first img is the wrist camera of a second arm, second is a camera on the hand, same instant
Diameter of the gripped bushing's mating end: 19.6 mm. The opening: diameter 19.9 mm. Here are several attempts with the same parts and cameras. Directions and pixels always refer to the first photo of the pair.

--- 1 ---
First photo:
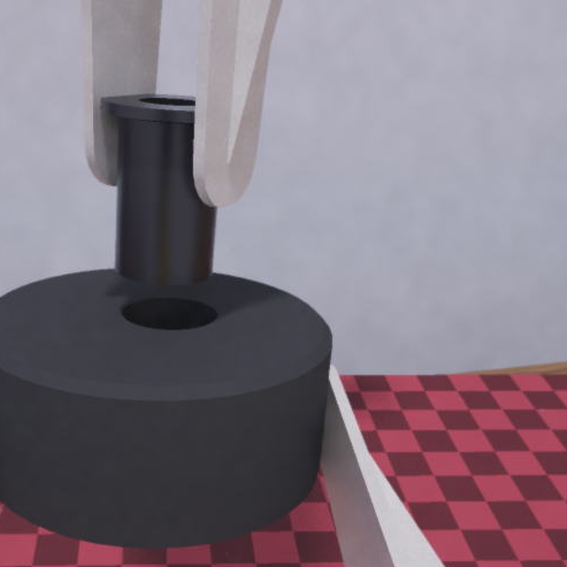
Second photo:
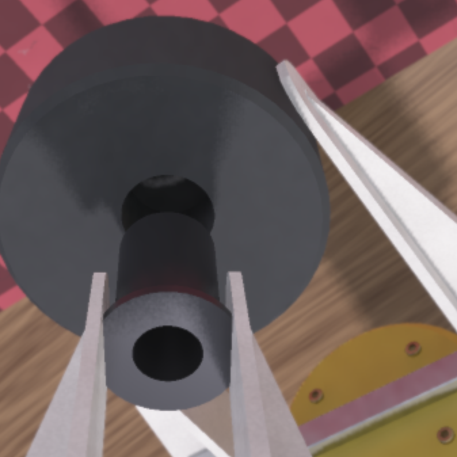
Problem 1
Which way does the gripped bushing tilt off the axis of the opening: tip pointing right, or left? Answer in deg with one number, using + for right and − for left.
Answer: -2
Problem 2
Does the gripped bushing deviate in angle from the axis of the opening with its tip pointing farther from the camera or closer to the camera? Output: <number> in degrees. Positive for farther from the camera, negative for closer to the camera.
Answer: 1

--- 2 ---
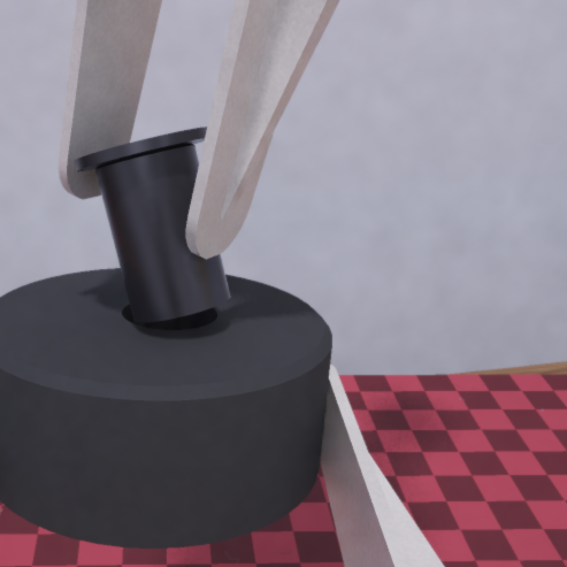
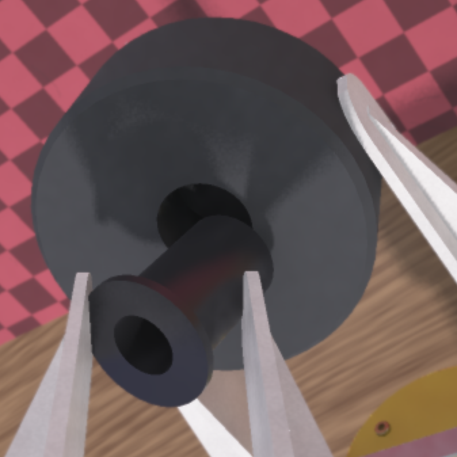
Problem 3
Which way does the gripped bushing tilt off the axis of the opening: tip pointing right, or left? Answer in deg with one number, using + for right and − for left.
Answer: 15
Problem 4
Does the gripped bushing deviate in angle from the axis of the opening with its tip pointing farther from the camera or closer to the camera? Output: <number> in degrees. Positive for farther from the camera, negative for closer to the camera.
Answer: -10
